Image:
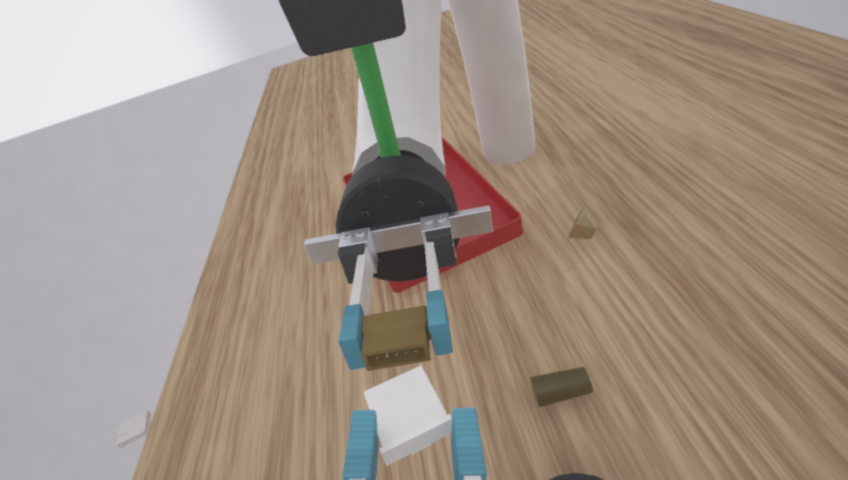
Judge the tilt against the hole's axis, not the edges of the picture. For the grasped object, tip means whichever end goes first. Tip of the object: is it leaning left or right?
Left.

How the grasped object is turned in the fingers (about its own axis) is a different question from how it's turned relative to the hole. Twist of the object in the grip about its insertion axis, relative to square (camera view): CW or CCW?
CCW

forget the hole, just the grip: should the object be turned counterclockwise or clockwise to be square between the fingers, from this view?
clockwise

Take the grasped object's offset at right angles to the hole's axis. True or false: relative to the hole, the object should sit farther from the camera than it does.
True

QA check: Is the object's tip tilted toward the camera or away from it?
The tip is tilted 4° away from the camera.

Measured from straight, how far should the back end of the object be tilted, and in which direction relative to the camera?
4°, away from the camera

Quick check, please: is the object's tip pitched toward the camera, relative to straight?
No
